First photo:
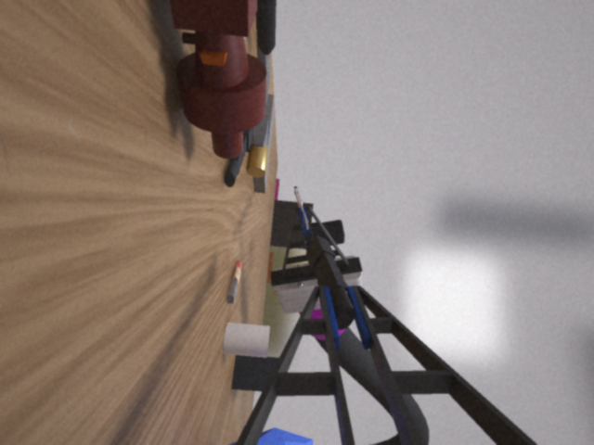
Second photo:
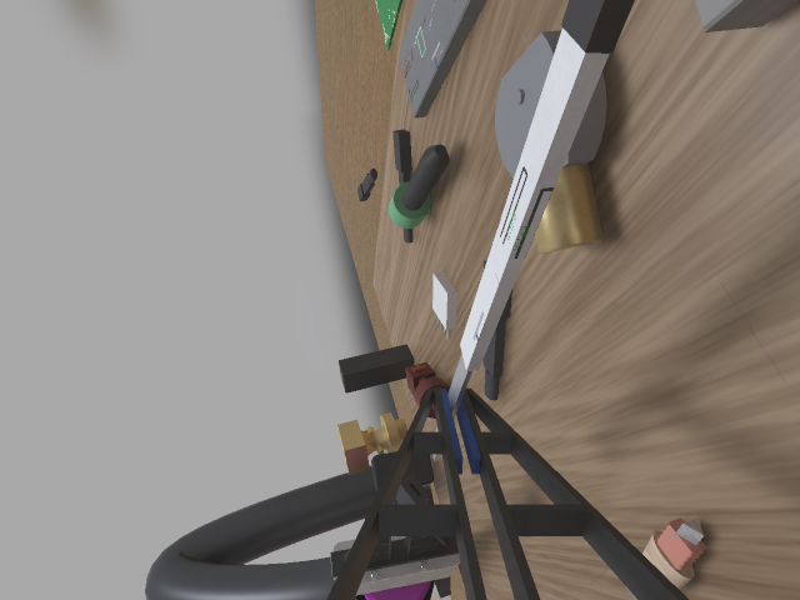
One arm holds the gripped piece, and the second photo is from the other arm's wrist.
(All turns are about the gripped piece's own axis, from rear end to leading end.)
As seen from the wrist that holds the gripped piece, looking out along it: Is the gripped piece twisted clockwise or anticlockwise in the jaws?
Clockwise
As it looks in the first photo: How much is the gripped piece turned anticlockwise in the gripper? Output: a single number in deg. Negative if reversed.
-29
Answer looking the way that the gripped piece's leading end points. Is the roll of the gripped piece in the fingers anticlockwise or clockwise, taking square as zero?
Clockwise
